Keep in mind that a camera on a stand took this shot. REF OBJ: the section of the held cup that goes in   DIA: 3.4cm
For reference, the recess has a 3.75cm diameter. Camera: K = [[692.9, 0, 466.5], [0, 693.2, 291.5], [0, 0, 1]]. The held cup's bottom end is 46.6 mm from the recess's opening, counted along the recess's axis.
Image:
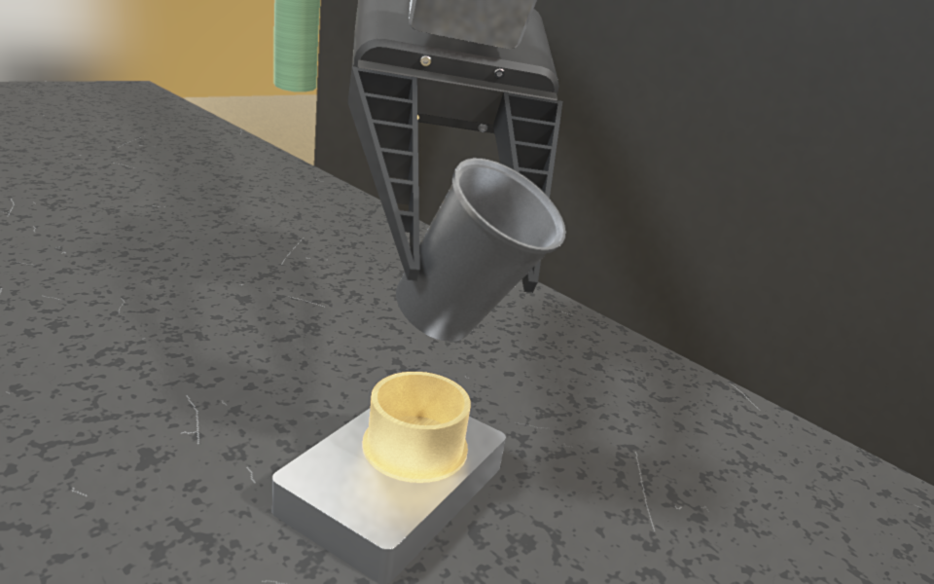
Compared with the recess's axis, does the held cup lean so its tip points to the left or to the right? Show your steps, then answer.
Tip at (435, 306)
50 mm back along its center line: (501, 216)
If it were straight, that would be at (450, 184)
The difference has a component of 53.5 px to the right
At about 2.81 px/mm, that's 53.5 / 2.81 = 19.0 mm
Its top leans asin(19.0 / 50) = 22° that way, so its tip points to the left
=> left
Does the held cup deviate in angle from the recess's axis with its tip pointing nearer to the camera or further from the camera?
further
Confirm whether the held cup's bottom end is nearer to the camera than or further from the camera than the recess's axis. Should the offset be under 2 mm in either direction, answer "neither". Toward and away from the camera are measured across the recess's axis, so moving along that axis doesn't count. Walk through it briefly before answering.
Tip at (435, 306), recess at (421, 398)
Gap along the axis ≈ 46.6 mm
Pushed straight in, it lands at (422, 405)
Its miss has a component of 6.2 px nearer to the camera
Scale that way ≈ 1.36 px/mm
Offset = 6.2 / 1.36 = 4.6 mm
=> nearer
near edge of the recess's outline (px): (417, 425)
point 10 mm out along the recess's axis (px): (423, 378)
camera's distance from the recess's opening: 30.0 cm
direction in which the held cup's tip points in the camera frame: [-0.49, 0.65, 0.58]
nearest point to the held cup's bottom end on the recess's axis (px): (433, 301)
